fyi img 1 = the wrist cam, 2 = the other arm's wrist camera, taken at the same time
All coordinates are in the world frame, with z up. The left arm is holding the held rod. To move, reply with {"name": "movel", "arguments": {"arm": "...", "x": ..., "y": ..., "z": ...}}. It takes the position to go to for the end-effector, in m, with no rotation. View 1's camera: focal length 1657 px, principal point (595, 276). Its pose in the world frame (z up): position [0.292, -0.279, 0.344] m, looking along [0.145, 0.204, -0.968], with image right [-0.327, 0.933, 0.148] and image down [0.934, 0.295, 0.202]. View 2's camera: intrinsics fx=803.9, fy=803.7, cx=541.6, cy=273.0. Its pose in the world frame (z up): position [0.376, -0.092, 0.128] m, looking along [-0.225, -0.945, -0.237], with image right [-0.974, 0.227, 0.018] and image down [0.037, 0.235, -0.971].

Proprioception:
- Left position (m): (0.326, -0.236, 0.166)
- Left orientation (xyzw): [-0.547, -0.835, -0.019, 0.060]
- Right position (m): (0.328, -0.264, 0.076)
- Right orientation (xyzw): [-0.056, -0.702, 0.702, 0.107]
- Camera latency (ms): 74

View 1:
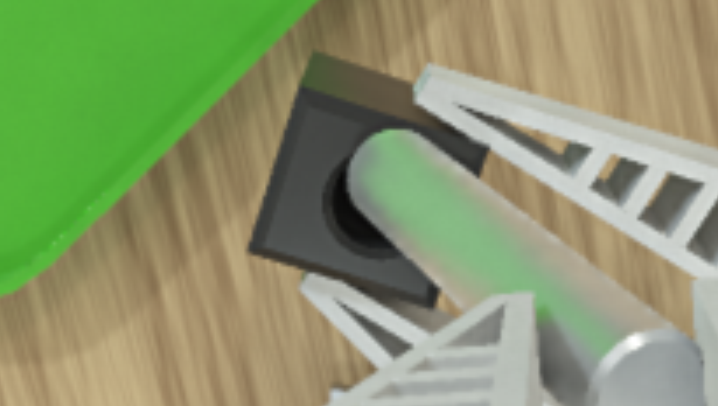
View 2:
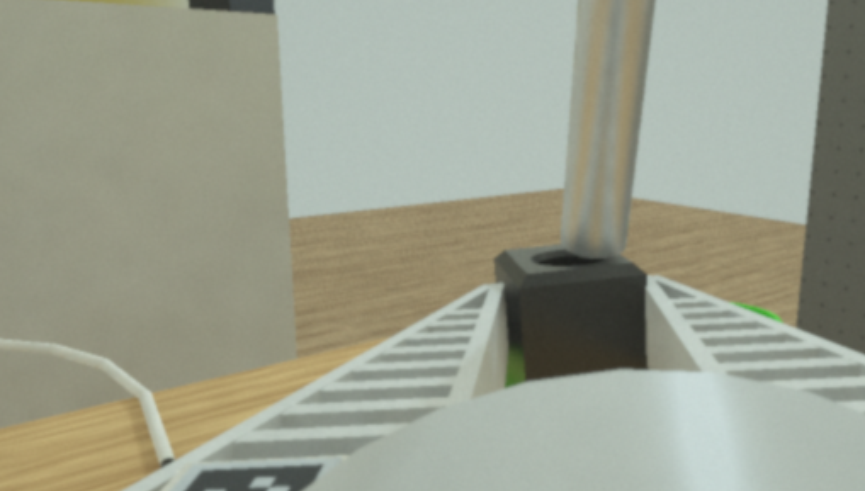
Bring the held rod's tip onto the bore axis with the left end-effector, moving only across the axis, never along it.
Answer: {"name": "movel", "arguments": {"arm": "left", "x": 0.331, "y": -0.236, "z": 0.166}}
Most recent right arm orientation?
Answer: [-0.056, -0.702, 0.702, 0.107]
